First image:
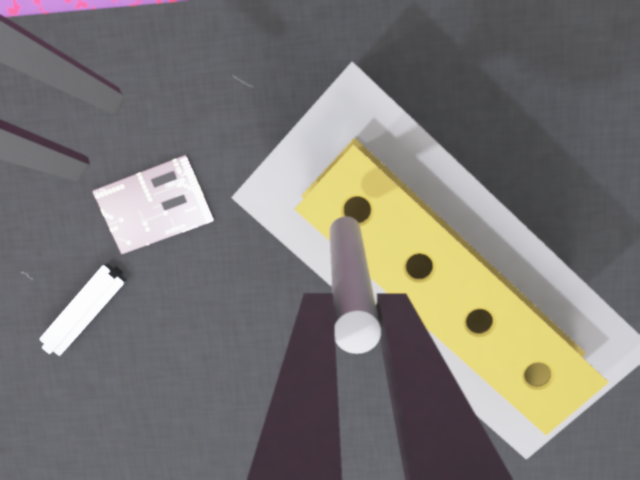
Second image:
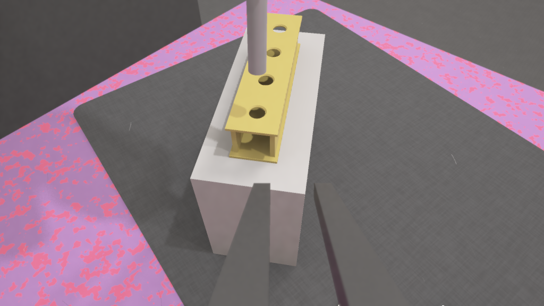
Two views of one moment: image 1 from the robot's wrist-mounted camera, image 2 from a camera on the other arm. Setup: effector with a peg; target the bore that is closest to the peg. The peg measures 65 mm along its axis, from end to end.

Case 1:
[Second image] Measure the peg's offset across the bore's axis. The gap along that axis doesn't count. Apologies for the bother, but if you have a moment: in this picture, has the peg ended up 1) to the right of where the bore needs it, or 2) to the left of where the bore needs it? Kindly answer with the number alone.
1
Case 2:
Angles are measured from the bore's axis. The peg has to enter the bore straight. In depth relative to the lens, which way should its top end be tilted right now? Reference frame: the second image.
Toward the lens
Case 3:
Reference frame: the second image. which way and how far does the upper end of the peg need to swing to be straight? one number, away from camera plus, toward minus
-5°
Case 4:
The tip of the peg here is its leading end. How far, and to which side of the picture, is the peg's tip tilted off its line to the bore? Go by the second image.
2° to the left
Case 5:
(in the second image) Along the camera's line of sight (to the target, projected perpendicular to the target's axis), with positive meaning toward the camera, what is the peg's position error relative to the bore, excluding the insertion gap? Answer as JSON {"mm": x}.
{"mm": 3.0}
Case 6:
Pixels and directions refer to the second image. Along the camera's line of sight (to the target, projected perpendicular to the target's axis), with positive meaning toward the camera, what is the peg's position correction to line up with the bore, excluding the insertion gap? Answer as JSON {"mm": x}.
{"mm": -3.0}
